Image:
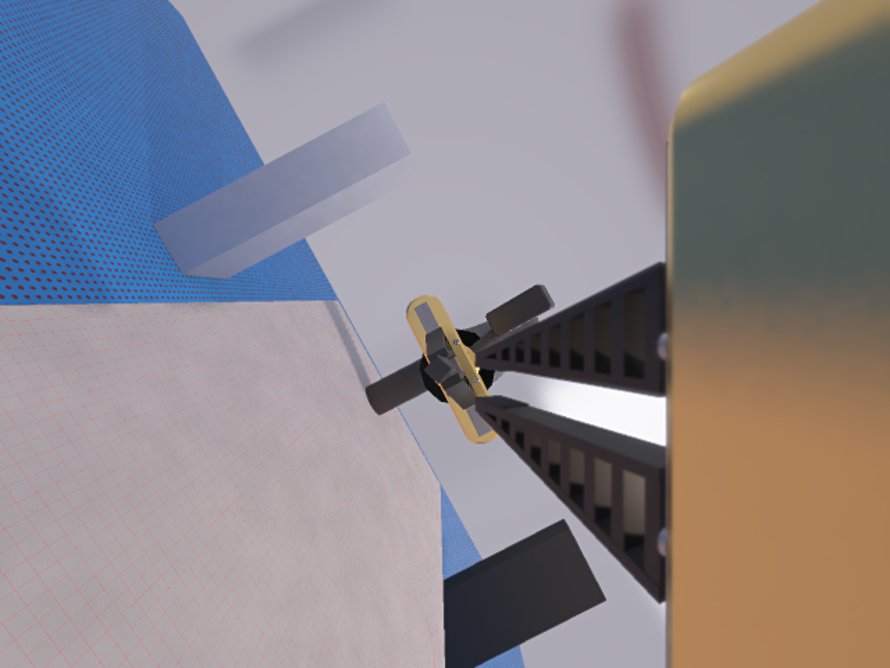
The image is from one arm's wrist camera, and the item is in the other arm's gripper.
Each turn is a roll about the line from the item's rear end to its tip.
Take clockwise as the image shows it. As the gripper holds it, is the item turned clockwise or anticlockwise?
anticlockwise

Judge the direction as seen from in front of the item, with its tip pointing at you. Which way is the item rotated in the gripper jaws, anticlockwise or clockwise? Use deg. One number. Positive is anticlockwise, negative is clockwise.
20

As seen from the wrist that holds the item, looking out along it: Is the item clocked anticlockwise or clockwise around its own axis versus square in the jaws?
clockwise

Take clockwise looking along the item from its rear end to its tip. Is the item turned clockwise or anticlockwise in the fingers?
clockwise
